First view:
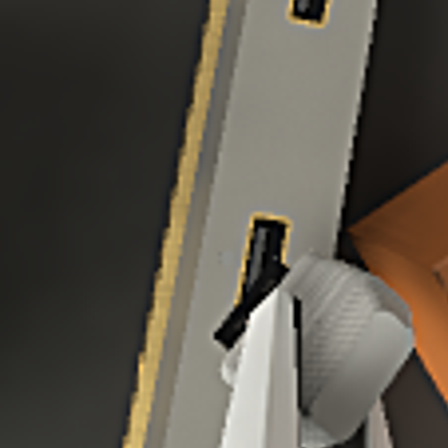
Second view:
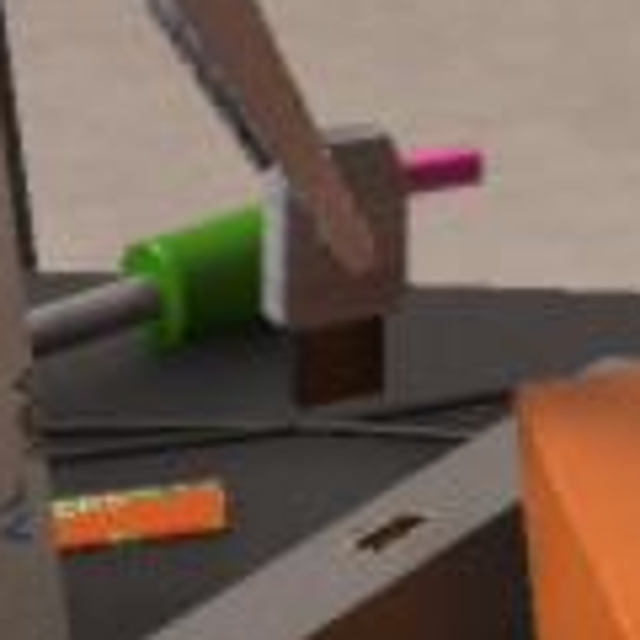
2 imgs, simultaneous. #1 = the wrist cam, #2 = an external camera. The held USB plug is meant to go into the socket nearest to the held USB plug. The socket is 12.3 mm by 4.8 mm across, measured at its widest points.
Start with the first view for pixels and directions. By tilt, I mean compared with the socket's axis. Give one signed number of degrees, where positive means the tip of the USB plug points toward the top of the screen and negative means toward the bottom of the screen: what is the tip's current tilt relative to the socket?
1.7
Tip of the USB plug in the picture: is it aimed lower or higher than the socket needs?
higher
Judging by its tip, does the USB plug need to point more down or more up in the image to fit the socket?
down
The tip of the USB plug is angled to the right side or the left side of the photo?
It is angled to the left side.
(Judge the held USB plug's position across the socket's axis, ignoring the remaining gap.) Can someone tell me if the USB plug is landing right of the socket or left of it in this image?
It's landing left of it.
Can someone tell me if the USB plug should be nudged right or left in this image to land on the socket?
It should be nudged right.
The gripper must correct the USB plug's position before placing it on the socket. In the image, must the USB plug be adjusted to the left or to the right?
To the right
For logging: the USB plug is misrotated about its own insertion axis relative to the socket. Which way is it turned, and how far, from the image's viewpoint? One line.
clockwise 29.6 degrees
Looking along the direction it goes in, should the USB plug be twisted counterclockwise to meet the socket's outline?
Yes.
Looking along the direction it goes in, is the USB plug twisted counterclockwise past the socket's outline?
No.
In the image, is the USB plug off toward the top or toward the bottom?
Bottom
